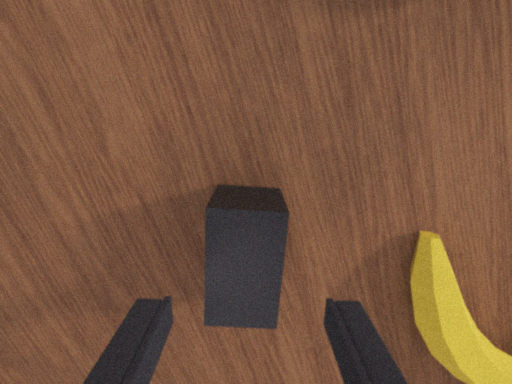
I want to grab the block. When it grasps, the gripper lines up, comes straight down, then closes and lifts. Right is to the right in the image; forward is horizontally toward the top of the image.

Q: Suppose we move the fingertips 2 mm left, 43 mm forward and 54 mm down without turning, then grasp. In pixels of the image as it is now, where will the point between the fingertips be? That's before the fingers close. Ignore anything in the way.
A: (246, 169)

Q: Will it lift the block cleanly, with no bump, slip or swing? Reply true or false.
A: false
